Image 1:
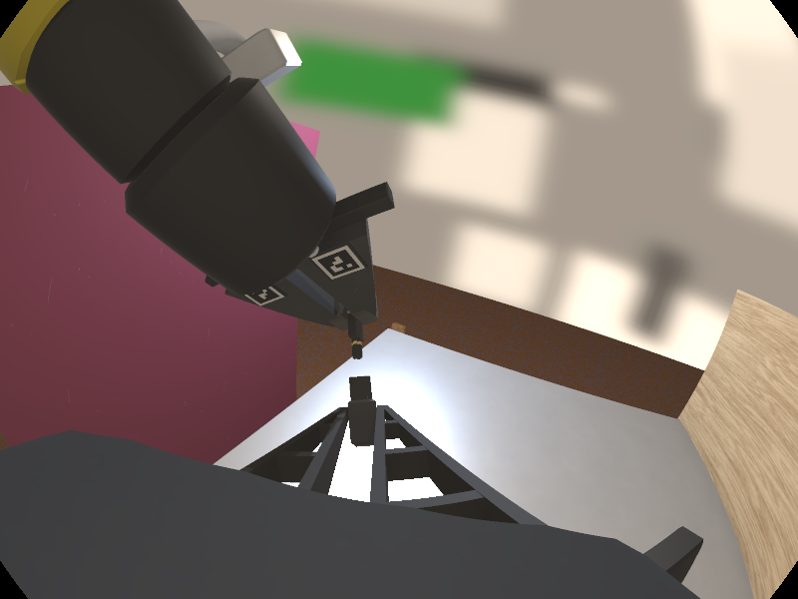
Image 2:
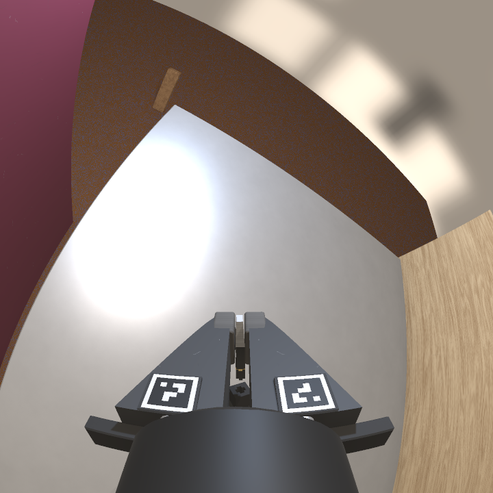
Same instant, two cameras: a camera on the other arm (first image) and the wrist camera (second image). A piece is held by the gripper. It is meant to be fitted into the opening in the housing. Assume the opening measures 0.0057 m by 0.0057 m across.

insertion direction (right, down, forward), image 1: [0.12, 0.85, -0.52]
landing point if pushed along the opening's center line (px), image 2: (240, 391)
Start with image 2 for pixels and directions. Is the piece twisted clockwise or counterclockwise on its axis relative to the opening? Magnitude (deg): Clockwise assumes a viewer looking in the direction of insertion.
Hard to tell from this view: somewhere between 51° clockwise and 12° clockwise. A closer look or another angle would help.
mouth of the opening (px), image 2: (240, 389)
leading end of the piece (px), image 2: (240, 377)
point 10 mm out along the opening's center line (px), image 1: (358, 361)
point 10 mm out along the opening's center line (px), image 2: (240, 377)
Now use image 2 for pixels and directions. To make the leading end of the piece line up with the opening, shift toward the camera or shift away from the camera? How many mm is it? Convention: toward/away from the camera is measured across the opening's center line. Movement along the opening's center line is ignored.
away, 1 mm
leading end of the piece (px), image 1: (357, 357)
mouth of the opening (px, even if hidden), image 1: (360, 379)
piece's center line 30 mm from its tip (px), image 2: (239, 333)
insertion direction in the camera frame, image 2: [0.00, 0.96, 0.26]
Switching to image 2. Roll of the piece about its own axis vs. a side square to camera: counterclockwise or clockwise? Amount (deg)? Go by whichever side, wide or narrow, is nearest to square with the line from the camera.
Unclear from this view: somewhere between 6° clockwise and 33° counterclockwise. A closer look or another angle would help.
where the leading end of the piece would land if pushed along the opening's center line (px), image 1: (359, 378)
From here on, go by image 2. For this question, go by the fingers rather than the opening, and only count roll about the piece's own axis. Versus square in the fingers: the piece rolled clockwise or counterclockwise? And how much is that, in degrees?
Hard to tell from this view: probably between 26° clockwise and 13° counterclockwise. I'd look again from closer, or from another side.
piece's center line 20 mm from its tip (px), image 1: (355, 323)
